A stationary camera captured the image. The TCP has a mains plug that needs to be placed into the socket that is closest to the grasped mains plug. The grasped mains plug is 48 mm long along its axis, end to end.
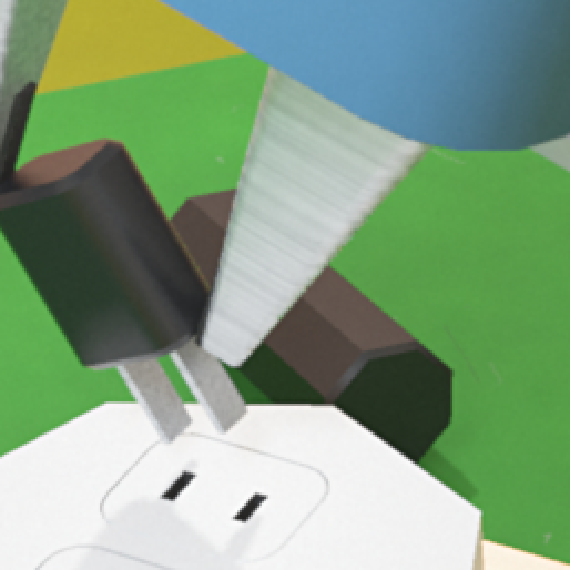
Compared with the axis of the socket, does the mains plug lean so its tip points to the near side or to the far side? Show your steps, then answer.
If it were straight, the mains plug would be seen about 53° from end-on
It's seen about 72° from end-on
Its rear end leans 72 - 53 = 19° to the far side, so its tip points to the near side
So: Near side

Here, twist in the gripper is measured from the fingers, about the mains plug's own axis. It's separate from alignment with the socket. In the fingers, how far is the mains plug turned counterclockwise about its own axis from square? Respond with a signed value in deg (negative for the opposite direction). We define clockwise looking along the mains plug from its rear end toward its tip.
-5

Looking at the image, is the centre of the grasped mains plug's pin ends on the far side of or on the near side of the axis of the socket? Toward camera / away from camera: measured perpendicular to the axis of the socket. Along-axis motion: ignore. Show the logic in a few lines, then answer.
Tip at [207, 429], socket at [214, 496]
Gap along the axis ≈ 6.6 mm
Pushed straight in, it lands at [211, 463]
Its miss has a component of 33.1 px to the far side
Scale that way ≈ 4.02 px/mm
Offset = 33.1 / 4.02 = 8.2 mm
So: Far side

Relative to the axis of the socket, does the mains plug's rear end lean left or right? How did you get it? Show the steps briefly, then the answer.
Tip at [207, 429]
30 mm back along its center line: [109, 267]
If it were straight, that would be at [186, 269]
The difference has a component of 76.9 px left
At about 6.66 px/mm, that's 76.9 / 6.66 = 11.5 mm
Its rear end leans asin(11.5 / 30) = 23° that way, so its tip points right
So: Left
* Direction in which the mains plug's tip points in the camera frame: [0.51, 0.84, 0.20]
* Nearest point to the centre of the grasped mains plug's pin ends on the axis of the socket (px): [210, 462]
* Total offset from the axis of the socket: 8.2 mm
